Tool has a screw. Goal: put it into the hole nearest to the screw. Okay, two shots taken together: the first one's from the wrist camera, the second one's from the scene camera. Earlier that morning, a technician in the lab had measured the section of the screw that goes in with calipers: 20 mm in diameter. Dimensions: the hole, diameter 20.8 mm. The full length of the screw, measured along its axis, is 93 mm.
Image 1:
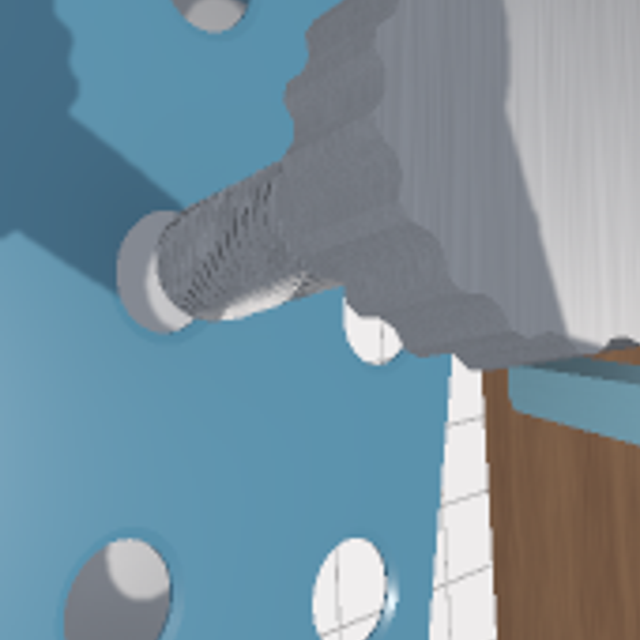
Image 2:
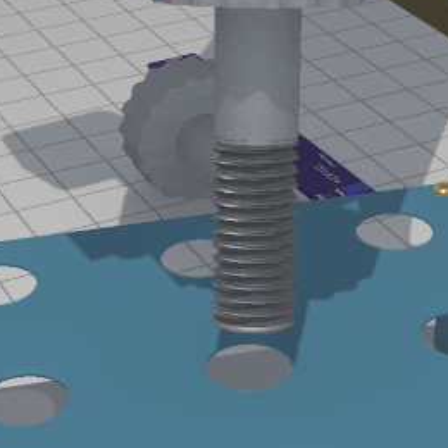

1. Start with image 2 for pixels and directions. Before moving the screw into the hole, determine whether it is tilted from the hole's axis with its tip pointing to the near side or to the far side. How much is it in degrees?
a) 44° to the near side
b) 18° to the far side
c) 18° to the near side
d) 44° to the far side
c
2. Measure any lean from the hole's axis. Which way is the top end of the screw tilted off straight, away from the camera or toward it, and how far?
Away from the camera, 18 degrees
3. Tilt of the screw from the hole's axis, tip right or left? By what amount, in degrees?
Left, 1°
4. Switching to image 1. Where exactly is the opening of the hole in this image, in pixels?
[170, 271]
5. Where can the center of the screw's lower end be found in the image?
[209, 262]
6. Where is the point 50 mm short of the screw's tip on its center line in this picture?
[363, 201]
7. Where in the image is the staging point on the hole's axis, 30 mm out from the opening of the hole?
[292, 268]
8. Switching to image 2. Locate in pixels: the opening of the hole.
[249, 363]
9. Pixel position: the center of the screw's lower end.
[253, 324]
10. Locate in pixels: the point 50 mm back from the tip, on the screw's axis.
[256, 110]
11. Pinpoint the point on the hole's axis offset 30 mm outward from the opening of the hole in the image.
[247, 253]
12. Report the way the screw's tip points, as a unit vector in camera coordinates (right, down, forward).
[-0.01, 0.96, 0.27]
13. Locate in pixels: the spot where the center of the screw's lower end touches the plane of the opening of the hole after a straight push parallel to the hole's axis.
[253, 361]
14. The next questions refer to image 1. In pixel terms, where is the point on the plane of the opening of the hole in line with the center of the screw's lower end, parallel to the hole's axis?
[170, 264]
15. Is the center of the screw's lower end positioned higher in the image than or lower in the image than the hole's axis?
Higher
